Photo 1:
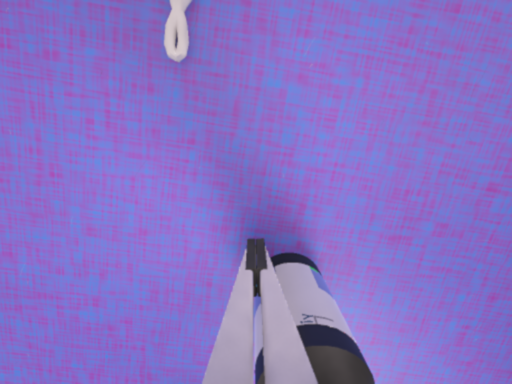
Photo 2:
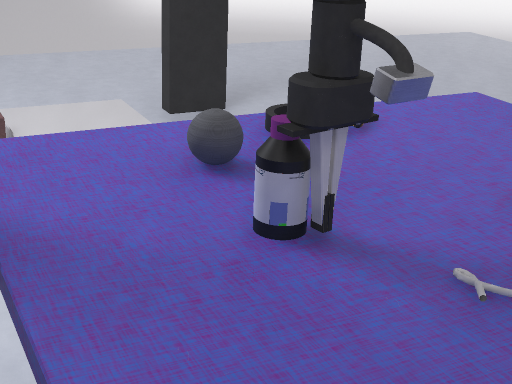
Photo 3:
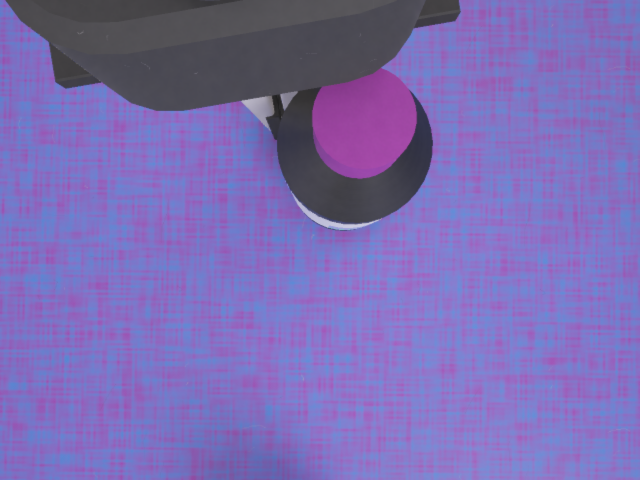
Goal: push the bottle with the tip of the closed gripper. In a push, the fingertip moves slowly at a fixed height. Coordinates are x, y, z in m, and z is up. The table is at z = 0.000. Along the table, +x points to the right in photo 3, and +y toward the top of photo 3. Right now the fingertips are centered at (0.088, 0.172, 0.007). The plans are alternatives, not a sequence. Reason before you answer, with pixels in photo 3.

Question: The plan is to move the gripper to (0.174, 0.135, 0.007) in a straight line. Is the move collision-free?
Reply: Path of the gripper's tip: (283, 120) to (456, 195)
Height above the table: 0.007 m to 0.007 m
After 0.001 m, a finger hits the bottle at (313, 80).
Answer: No

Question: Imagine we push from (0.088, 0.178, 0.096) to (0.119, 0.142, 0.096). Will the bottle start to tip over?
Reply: Center of mass: (349, 161)
Path: (261, 20) to (363, 138)
The push is 0.096 m up, and the edge of the base is 0.027 m past the center of mass.
Tipping takes table friction over about 0.3, and most tables have more.
Answer: Yes

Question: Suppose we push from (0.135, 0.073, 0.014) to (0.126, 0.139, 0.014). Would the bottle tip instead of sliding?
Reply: Center of mass: (349, 161)
Path: (379, 321) to (361, 183)
The push is 0.014 m up, and the edge of the base is 0.027 m past the center of mass.
Tipping takes table friction over about 1.9, and most tables have less.
Answer: No.

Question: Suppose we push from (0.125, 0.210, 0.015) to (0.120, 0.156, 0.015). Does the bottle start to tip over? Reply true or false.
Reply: Center of mass: (349, 161)
Path: (359, 36) to (348, 148)
The push is 0.015 m up, and the edge of the base is 0.027 m past the center of mass.
Tipping takes table friction over about 1.8, and most tables have less.
Answer: false
